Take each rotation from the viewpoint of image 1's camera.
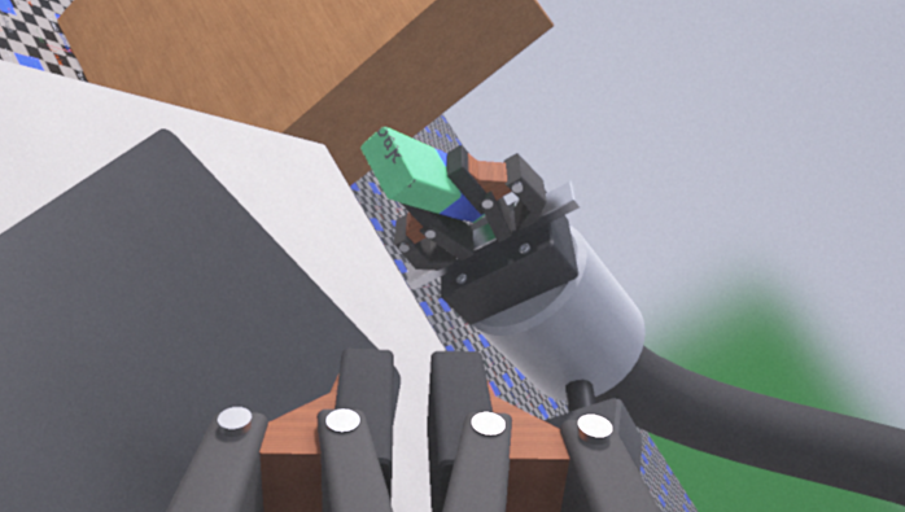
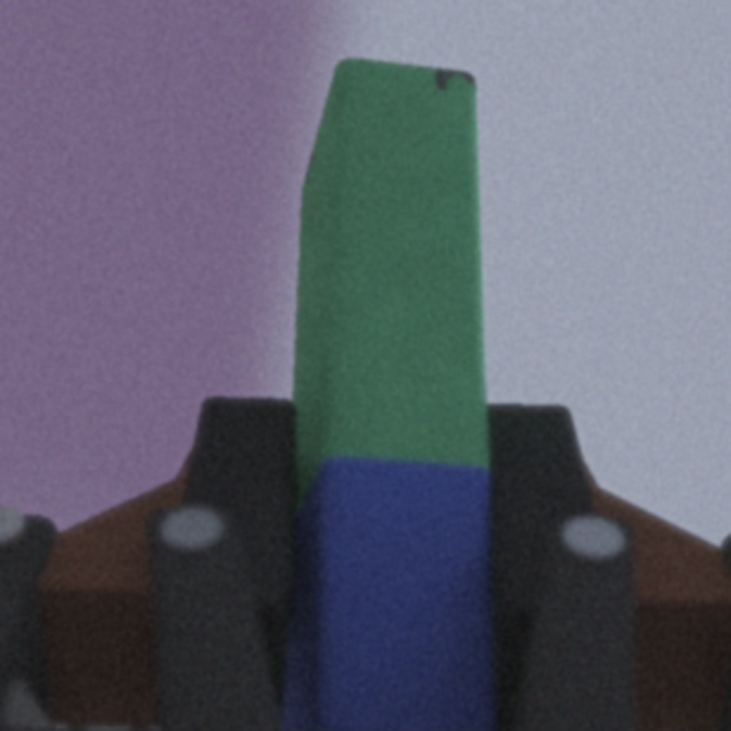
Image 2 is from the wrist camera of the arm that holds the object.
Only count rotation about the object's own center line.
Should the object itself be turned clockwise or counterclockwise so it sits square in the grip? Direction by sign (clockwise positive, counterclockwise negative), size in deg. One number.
9
